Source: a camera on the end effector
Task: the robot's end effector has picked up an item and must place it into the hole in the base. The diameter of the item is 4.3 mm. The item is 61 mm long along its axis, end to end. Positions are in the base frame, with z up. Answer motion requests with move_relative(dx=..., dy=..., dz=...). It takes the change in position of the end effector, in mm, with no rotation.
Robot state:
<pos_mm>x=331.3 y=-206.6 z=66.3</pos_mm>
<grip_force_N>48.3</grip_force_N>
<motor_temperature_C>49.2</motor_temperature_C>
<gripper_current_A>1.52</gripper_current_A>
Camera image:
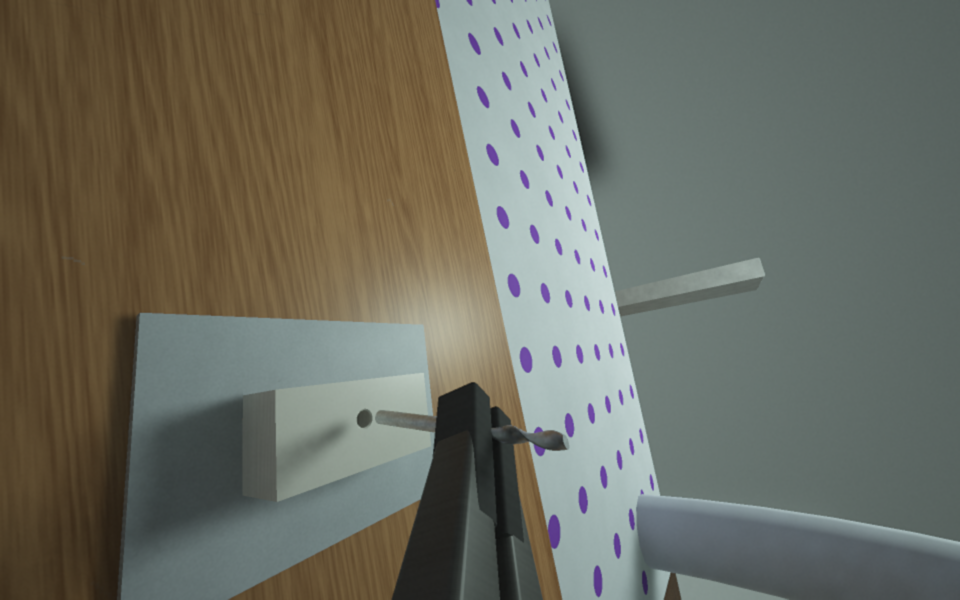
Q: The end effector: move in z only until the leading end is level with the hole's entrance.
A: move_relative(dx=0.0, dy=0.0, dz=-7.4)
